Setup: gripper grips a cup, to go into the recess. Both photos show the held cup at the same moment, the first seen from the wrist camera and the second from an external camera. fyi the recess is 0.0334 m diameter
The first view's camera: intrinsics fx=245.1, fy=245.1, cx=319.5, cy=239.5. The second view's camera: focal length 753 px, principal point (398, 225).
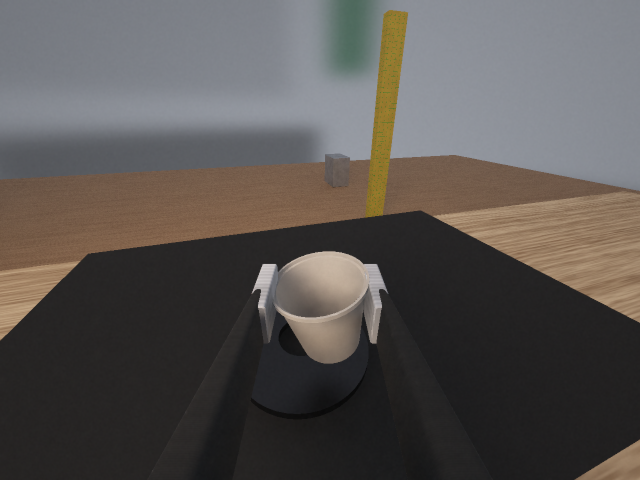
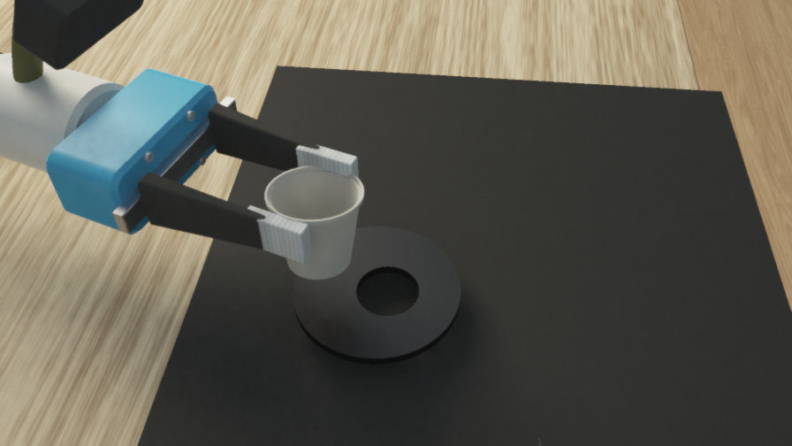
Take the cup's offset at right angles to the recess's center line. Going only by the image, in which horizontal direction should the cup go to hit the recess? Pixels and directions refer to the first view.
Leftward
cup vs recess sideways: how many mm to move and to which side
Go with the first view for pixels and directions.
17.3 mm, left
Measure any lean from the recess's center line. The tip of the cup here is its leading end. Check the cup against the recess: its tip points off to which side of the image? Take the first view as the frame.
Right
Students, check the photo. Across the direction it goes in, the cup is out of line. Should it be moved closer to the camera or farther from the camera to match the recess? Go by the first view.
Farther
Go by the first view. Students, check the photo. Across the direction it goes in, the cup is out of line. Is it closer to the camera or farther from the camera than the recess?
Closer
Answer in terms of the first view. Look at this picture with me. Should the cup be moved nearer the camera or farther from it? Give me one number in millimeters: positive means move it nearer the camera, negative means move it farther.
-29.0 mm
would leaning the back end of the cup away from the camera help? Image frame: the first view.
yes
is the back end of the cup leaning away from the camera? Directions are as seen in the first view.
no
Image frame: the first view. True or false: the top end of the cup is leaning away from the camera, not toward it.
False
